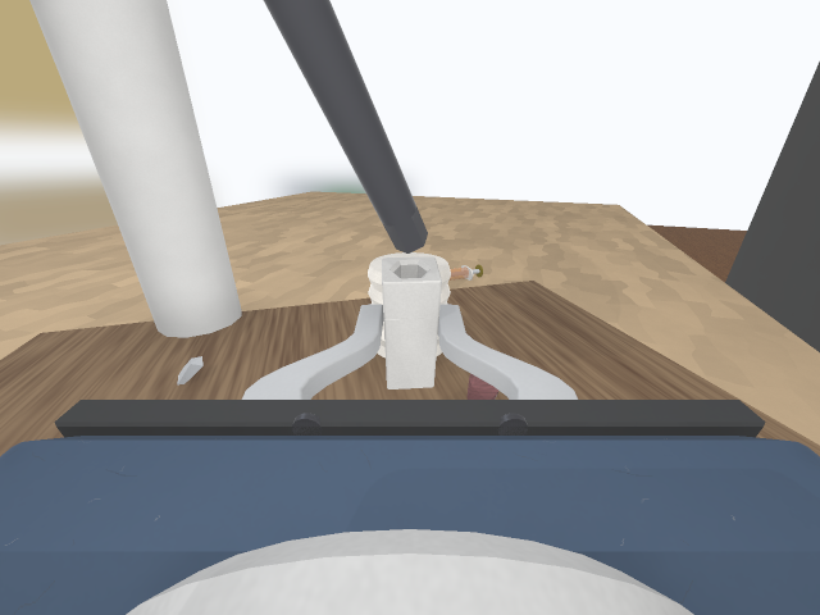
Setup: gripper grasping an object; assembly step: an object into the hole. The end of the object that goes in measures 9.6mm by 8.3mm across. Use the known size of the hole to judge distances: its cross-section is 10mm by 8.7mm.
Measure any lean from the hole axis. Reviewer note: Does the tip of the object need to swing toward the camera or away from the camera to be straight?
The tip needs to swing 14° toward the camera.
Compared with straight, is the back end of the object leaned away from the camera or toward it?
Toward the camera
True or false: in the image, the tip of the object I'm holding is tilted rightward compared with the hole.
True
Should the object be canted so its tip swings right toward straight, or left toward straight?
Left
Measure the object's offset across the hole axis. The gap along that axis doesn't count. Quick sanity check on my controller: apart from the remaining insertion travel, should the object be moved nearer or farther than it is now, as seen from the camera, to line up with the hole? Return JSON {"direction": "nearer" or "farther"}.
{"direction": "farther"}
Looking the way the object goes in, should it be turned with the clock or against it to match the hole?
With it
